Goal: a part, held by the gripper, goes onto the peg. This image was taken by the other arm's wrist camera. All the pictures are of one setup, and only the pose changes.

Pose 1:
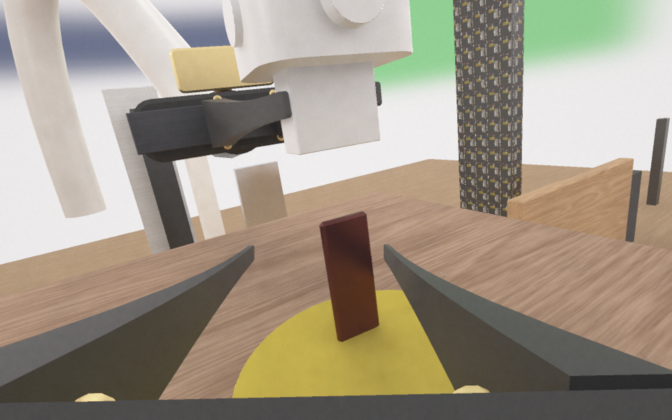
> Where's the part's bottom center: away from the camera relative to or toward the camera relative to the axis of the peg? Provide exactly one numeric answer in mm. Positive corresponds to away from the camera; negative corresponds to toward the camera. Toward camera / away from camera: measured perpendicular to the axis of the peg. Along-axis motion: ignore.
0.0

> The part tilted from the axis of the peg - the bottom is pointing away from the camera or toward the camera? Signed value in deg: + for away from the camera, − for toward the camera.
0

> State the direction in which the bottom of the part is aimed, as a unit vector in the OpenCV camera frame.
[0.13, 0.95, 0.27]

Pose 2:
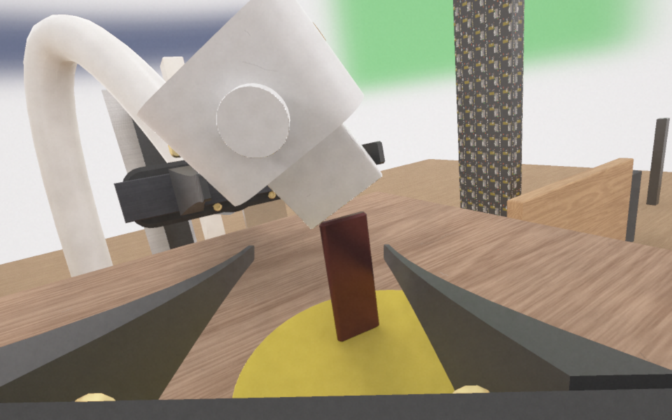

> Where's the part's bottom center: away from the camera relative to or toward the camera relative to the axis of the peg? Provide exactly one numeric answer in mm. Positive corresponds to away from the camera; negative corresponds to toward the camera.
-3.4

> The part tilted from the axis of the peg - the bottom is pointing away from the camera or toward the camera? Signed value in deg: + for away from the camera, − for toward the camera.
13

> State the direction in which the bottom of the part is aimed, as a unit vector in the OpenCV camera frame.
[0.61, 0.67, 0.41]

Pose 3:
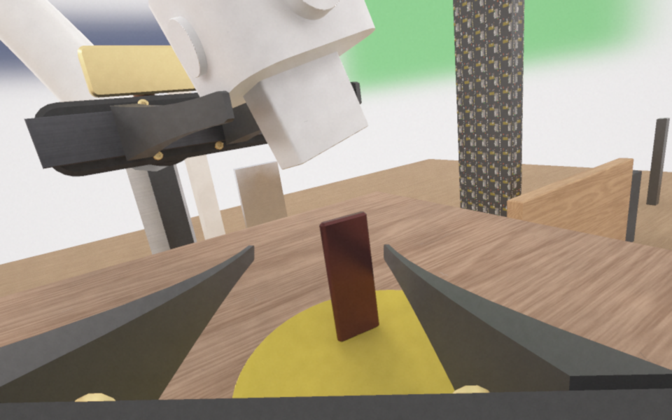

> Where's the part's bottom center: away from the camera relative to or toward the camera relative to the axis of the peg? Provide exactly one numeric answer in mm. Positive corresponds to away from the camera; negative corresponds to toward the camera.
-4.3

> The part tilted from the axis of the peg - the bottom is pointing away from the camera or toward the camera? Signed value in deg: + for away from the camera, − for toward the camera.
1

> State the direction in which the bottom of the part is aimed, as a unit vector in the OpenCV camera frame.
[0.43, 0.86, 0.27]

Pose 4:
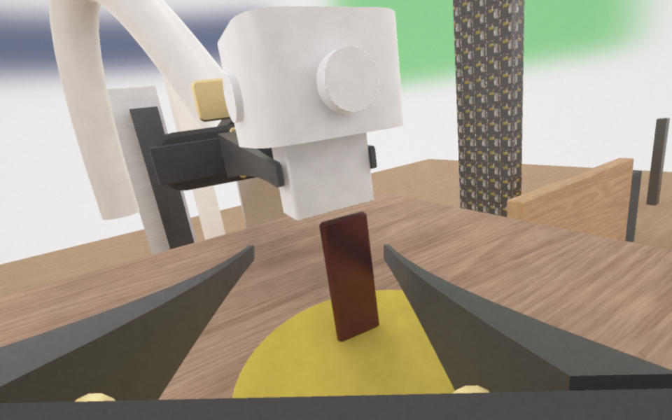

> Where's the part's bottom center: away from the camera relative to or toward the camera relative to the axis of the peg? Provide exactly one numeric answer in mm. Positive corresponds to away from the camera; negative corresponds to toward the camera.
-0.2

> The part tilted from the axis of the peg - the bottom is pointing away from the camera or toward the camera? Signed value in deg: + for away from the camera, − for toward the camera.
0

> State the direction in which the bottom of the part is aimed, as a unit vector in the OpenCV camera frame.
[0.13, 0.95, 0.27]

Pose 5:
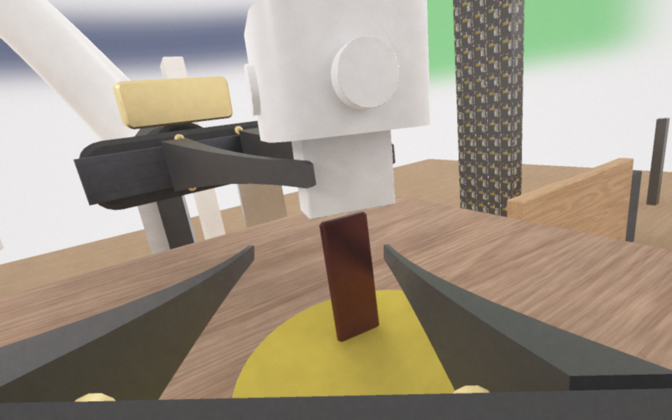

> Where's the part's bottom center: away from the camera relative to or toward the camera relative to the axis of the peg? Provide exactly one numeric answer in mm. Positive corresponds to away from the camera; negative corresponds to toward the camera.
-5.2

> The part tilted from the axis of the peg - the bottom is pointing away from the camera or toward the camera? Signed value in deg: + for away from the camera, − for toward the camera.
-1

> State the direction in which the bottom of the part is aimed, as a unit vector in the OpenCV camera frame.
[0.10, 0.96, 0.26]

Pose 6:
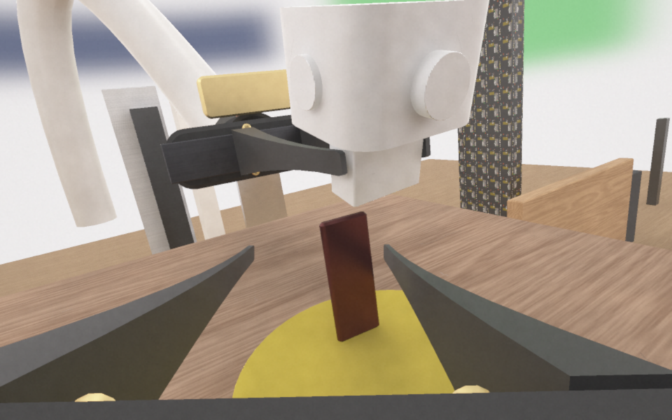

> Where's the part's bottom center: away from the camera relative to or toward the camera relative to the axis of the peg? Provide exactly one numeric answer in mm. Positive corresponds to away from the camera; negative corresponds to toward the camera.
3.9

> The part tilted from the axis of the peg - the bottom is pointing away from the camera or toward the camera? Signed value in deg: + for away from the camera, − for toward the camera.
16

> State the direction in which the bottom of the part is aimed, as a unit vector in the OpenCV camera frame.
[0.03, 0.85, 0.53]
